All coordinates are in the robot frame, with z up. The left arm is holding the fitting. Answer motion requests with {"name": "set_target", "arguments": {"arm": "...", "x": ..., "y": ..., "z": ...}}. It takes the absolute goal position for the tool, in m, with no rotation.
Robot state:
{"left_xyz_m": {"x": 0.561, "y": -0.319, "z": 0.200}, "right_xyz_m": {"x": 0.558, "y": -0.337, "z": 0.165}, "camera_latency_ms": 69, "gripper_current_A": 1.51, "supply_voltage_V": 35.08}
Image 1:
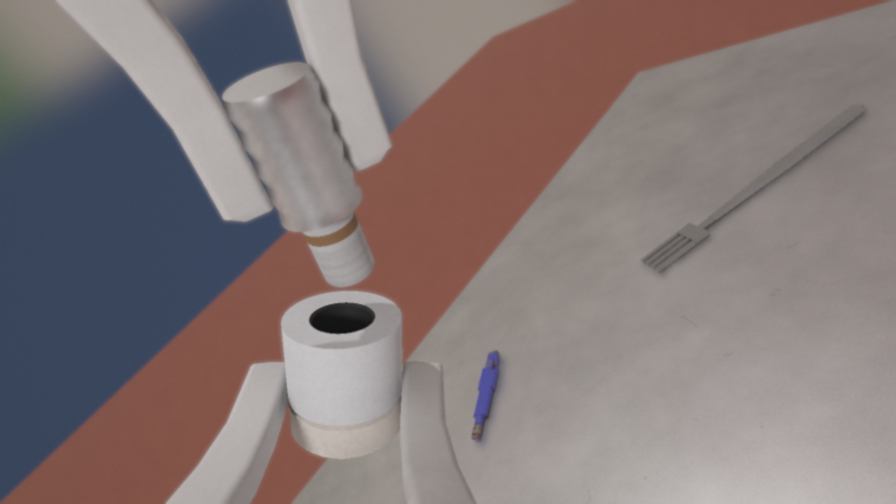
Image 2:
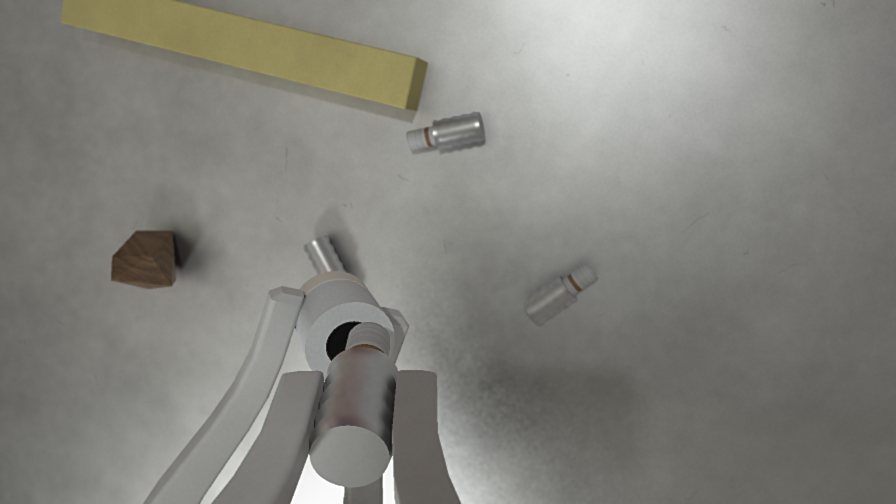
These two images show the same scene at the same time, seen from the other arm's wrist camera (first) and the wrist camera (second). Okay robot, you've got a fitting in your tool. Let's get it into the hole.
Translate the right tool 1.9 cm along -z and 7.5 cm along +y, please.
{"name": "set_target", "arguments": {"arm": "right", "x": 0.558, "y": -0.262, "z": 0.146}}
